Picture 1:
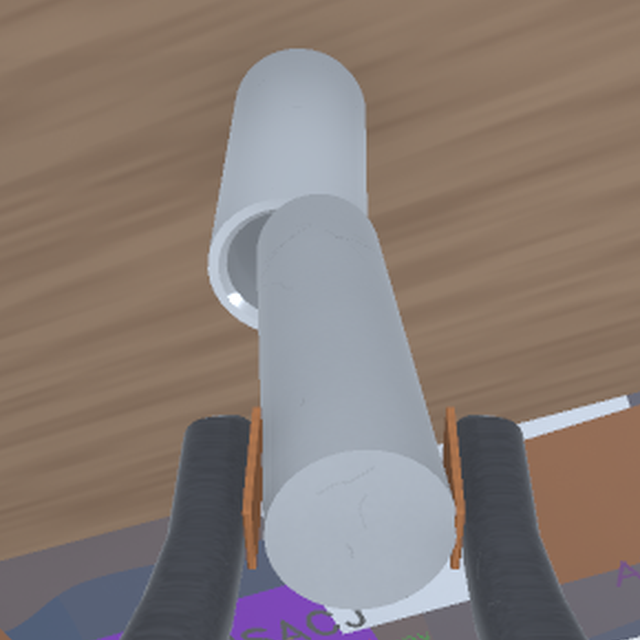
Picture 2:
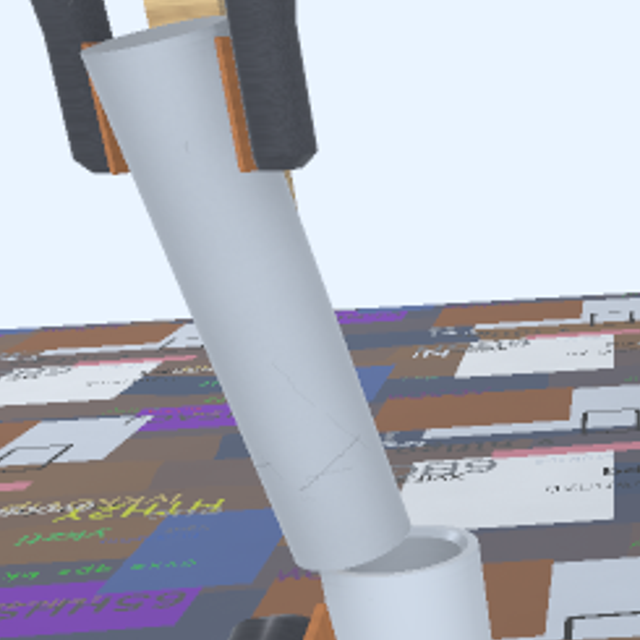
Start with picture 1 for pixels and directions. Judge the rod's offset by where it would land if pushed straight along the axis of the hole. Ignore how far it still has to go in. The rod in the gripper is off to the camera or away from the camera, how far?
To the camera, 5.5 mm.
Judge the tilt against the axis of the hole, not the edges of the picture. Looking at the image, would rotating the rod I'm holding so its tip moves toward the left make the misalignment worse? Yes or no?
Yes
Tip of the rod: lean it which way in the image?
Right
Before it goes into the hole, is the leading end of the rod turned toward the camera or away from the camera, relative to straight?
away
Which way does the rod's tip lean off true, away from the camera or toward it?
Away
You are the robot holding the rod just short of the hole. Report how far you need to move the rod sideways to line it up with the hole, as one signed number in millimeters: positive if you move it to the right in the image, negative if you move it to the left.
-4.8 mm
